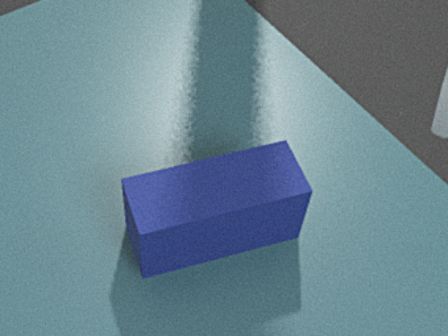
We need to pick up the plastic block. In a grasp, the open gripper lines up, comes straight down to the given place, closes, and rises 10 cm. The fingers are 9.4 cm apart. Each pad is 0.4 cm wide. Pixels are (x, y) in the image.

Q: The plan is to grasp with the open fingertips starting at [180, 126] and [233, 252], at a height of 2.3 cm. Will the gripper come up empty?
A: No
